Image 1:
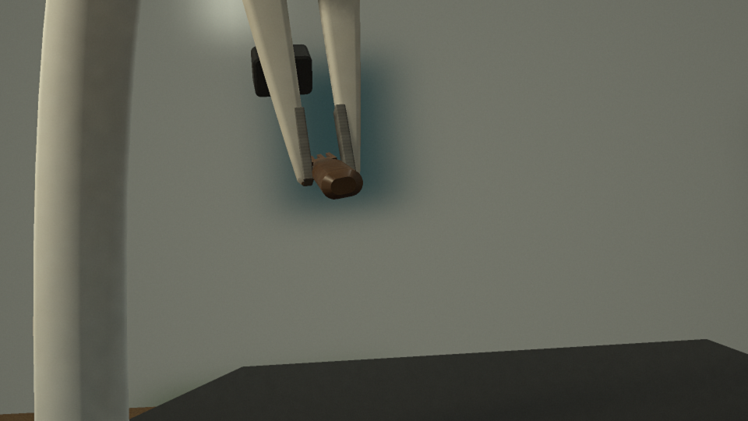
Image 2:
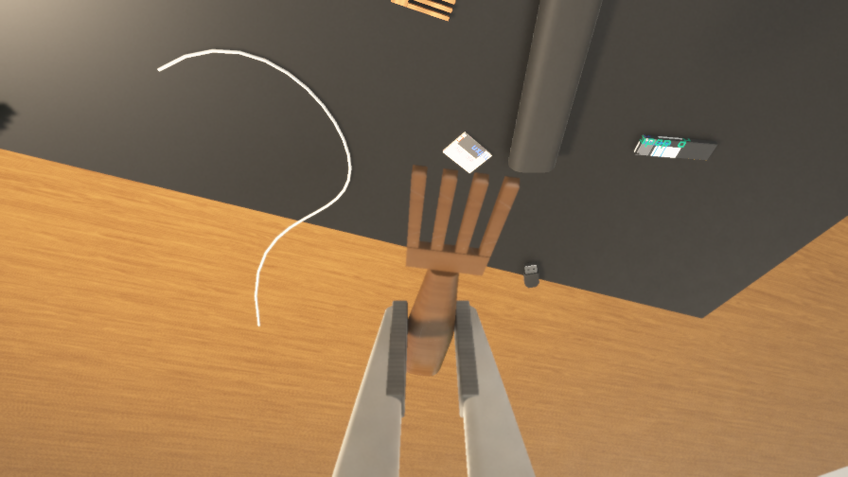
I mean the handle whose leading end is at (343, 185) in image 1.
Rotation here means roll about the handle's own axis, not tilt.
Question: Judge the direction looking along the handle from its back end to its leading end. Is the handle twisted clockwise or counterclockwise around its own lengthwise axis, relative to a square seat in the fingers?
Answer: clockwise
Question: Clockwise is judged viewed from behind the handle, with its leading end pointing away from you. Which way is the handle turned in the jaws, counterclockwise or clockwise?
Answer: clockwise
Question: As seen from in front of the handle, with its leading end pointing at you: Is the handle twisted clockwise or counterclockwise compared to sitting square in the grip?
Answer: counterclockwise
